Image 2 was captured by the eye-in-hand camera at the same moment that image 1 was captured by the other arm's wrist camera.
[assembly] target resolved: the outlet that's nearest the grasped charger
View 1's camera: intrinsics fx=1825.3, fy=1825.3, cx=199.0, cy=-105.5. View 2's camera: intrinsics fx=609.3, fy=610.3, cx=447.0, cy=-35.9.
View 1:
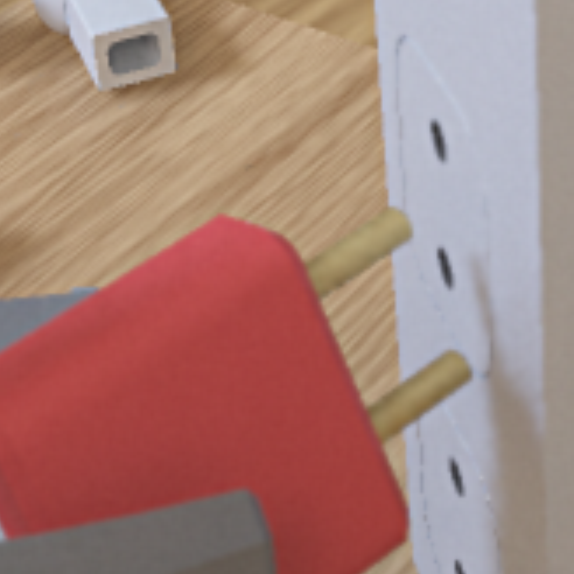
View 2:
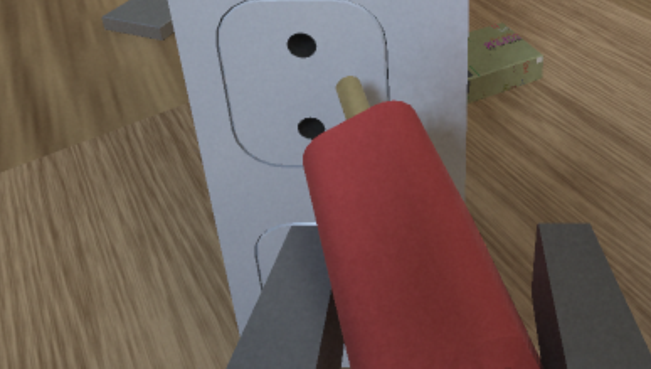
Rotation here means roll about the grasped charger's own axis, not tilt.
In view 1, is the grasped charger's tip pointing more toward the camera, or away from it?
away
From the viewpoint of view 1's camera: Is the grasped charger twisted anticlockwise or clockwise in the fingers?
anticlockwise
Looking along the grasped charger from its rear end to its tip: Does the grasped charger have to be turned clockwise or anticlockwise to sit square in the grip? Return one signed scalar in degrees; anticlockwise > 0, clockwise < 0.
-19
